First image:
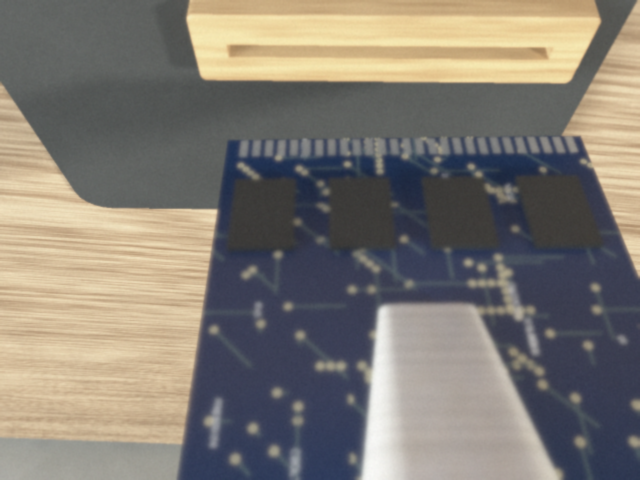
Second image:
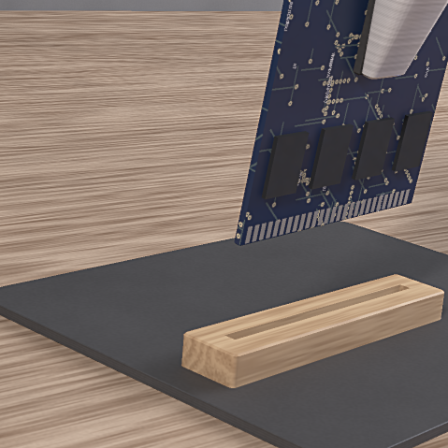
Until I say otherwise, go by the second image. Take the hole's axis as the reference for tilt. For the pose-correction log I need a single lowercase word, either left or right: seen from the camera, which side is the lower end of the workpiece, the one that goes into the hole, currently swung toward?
left

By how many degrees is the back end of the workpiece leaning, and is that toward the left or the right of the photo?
7°, toward the right.

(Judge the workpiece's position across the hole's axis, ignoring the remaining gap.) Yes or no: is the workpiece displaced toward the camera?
Yes

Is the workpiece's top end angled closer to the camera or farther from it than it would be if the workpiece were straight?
It's angled closer to the camera.

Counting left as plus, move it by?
-0.9 mm

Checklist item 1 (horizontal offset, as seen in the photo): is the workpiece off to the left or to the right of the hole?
Left

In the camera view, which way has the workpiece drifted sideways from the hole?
To the left
